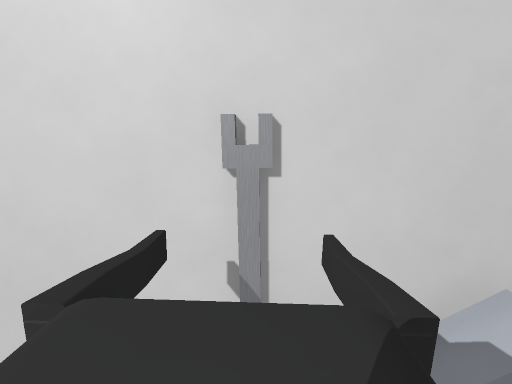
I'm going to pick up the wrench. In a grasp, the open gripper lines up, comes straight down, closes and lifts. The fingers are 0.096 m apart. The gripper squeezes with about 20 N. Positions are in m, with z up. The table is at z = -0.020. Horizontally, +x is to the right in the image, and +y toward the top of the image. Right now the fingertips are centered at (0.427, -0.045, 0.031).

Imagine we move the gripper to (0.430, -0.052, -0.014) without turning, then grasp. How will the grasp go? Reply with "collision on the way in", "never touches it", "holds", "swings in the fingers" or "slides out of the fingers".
holds
